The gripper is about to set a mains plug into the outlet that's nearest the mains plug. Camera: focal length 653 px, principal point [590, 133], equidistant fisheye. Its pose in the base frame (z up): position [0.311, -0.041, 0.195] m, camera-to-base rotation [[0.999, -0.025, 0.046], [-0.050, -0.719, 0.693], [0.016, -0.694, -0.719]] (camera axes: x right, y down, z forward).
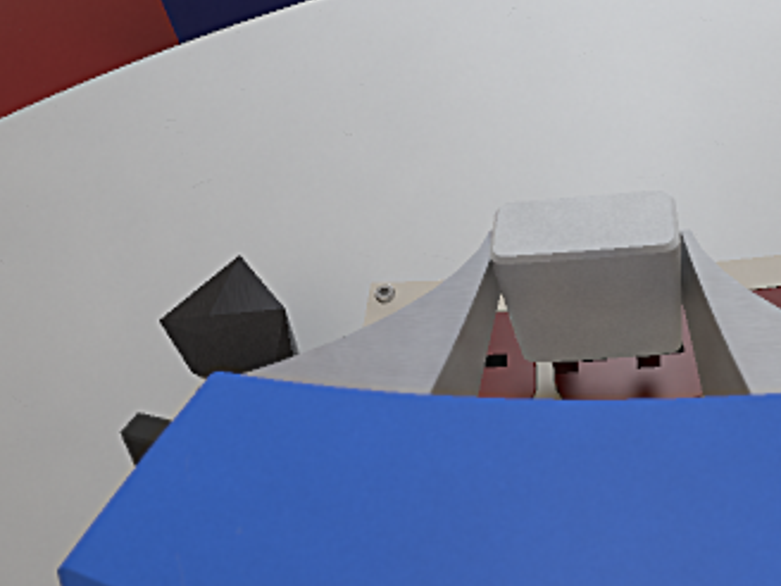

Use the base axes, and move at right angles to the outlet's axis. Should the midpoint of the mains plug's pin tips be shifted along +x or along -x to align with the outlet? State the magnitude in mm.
+x, 7.6 mm

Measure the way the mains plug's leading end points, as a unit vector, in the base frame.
[0.12, -0.16, -0.98]

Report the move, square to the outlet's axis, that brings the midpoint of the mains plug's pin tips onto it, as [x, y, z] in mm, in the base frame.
[7.6, 6.7, -1.1]

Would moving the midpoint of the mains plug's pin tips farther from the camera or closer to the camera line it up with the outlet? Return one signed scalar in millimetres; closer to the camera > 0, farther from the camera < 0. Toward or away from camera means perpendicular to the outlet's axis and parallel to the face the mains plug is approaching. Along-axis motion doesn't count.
-7.8

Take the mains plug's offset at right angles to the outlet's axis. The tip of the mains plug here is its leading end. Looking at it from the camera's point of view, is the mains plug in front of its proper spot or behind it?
front

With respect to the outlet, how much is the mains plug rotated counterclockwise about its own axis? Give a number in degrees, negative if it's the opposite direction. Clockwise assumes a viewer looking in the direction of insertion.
-5

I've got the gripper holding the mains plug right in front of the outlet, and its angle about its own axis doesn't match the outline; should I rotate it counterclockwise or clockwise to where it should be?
Rotate it 5° counterclockwise.

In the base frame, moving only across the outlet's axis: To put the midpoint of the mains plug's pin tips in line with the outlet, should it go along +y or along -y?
+y

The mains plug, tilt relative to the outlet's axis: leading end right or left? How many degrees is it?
Right, 6°

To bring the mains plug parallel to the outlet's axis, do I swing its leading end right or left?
Left

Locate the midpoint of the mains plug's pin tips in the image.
[607, 365]

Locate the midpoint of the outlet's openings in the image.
[633, 351]

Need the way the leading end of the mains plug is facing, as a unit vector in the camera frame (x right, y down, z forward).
[0.11, 0.79, 0.60]

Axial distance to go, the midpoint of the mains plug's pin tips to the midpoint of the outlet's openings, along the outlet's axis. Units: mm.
3.6 mm

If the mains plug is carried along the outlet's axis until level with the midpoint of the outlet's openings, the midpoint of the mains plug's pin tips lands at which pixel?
[607, 373]
